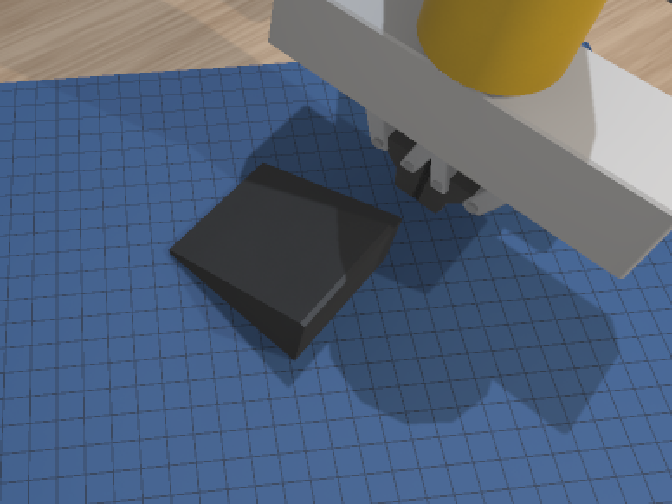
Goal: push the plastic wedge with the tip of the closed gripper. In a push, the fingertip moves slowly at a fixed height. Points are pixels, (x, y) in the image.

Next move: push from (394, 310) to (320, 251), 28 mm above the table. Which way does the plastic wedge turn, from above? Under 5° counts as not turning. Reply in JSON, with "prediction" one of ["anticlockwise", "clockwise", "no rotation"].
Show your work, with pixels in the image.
In the image, it goes mostly left.
The center of mass is at (297, 257). Projected to the push's height, it's at (302, 236).
The push's line passes through the center of mass.
Pushing left, through the center of mass, slides it with almost no turn.
Answer: {"prediction": "no rotation"}
